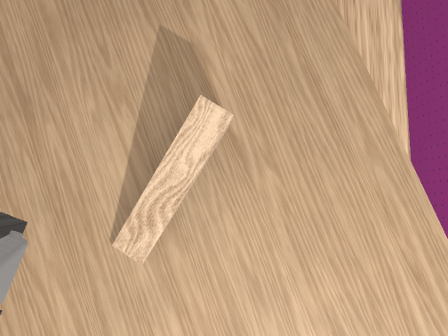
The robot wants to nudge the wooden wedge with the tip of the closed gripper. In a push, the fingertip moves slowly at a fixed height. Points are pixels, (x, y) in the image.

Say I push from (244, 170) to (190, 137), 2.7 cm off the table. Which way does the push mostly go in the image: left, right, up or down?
left

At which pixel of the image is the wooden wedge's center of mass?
(184, 162)

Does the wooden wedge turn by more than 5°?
Yes.
